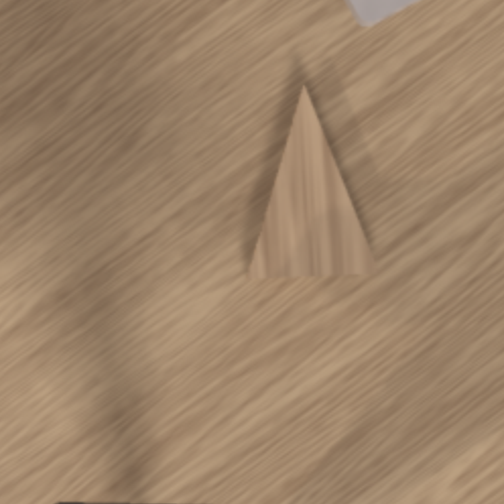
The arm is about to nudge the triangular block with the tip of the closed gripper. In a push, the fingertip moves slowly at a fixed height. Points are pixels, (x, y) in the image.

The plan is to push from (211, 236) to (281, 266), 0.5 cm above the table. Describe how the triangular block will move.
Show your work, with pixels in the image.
In the image, it goes mostly right.
The center of mass is at (309, 212).
The push's line passes below the center of mass.
Pushing right, below the center of mass, turns it counterclockwise.
Answer: It slides, and turns counterclockwise by about 20° (seen from above).
